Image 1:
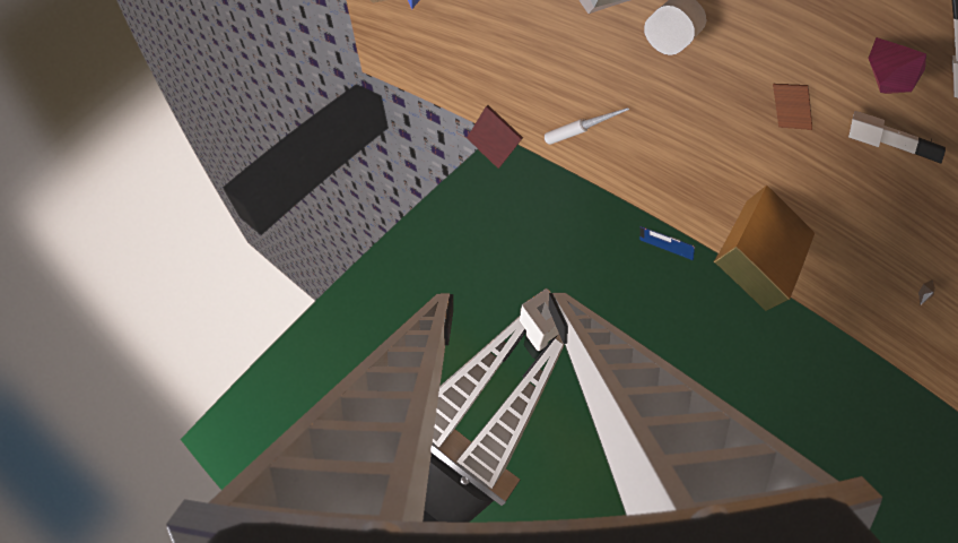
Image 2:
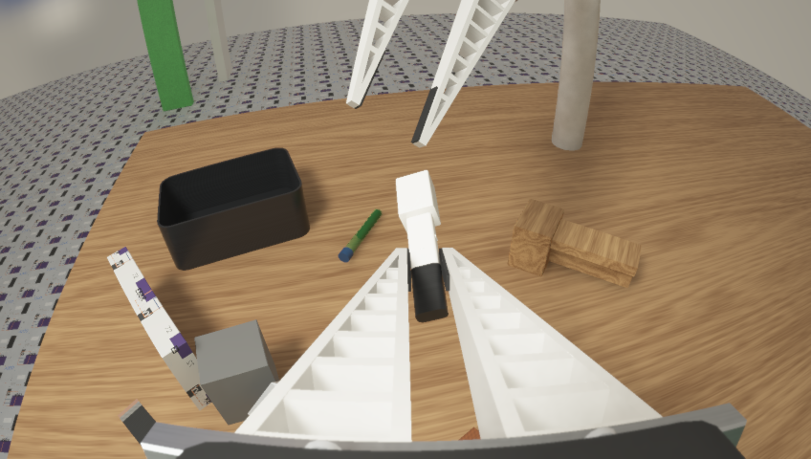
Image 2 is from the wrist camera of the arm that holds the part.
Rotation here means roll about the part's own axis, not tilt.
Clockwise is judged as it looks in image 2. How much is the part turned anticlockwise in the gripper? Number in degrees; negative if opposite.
18

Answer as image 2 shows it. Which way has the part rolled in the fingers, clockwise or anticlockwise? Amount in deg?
anticlockwise, 18 deg
